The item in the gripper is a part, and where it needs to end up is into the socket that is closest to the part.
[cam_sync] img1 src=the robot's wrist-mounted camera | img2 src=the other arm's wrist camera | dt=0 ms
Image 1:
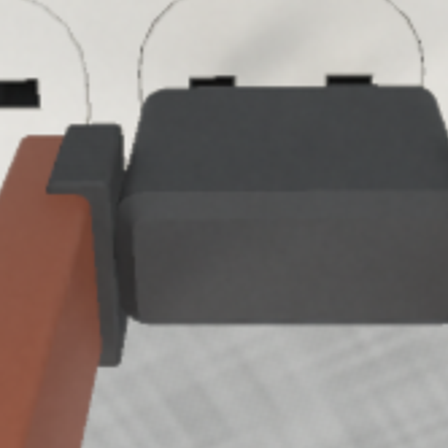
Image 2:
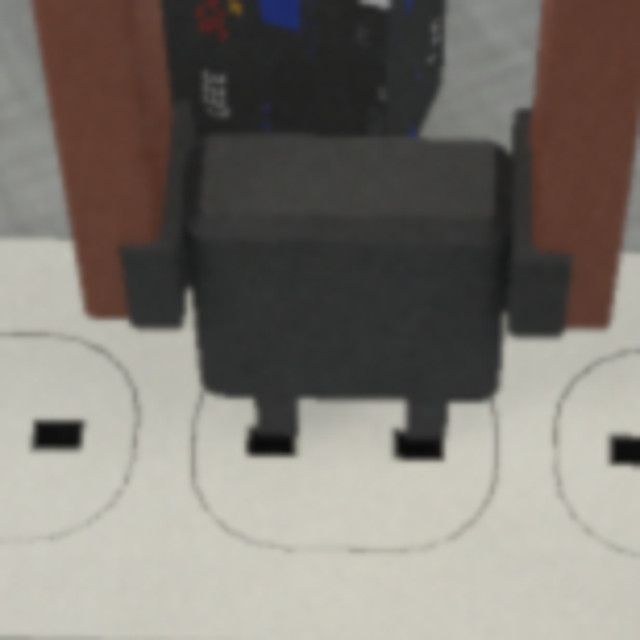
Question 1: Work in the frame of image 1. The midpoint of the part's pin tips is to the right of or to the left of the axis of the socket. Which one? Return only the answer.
Right
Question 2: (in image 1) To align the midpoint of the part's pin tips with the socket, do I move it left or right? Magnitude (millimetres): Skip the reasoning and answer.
Left, 1.1 mm
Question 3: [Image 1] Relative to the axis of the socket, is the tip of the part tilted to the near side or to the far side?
Far side
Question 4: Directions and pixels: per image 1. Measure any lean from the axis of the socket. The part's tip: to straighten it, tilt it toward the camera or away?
Toward, by 3°.
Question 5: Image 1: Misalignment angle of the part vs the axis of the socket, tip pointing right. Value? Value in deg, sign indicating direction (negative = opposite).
0
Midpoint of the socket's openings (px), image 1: (280, 90)
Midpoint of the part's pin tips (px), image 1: (287, 96)
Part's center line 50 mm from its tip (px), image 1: (292, 243)
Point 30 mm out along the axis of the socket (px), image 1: (283, 178)
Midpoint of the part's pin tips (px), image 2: (352, 427)
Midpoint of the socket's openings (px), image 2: (344, 443)
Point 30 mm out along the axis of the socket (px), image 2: (342, 330)
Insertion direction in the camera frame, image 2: [0.01, 0.56, 0.83]
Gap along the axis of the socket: 3.5 mm
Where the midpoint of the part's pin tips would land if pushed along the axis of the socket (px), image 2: (352, 439)
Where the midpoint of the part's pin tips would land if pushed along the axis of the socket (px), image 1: (287, 87)
